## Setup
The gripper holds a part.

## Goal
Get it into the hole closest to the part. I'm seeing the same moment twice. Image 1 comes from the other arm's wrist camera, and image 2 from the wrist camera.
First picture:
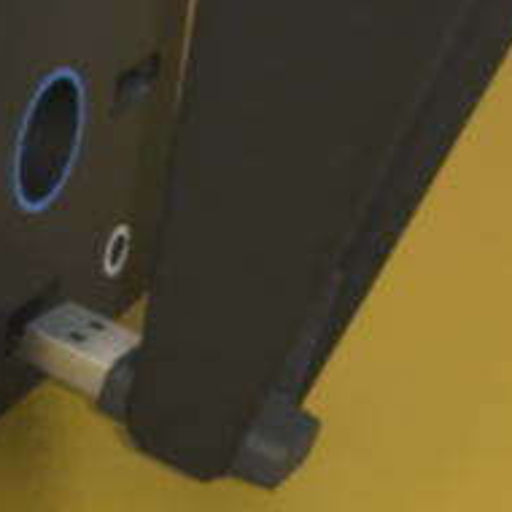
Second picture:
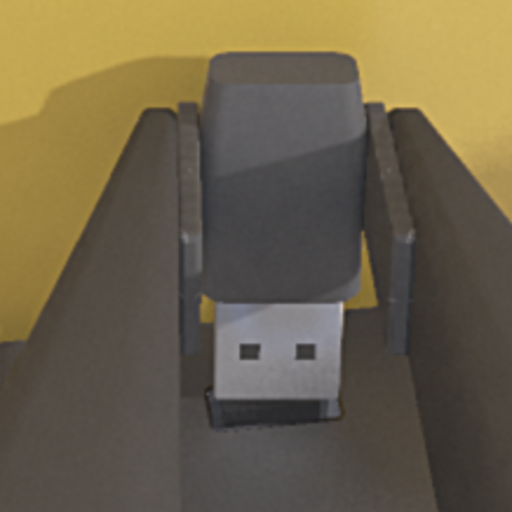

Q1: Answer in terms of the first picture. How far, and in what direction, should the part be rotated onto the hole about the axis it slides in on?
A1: 8 degrees counterclockwise
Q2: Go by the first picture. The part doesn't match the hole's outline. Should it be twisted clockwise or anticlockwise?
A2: anticlockwise
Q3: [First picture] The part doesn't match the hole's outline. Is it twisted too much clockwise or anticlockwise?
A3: clockwise
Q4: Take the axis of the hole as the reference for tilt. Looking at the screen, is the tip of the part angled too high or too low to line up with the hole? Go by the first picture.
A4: Too high
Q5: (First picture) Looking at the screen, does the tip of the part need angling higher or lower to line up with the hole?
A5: Lower
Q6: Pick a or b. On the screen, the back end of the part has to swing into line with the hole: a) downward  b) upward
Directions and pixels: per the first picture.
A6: b
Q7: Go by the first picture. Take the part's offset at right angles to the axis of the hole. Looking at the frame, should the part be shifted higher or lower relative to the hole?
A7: Higher
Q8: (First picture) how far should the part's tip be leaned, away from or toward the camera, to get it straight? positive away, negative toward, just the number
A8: +4°
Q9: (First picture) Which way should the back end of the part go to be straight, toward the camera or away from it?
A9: Toward the camera, by 4°.
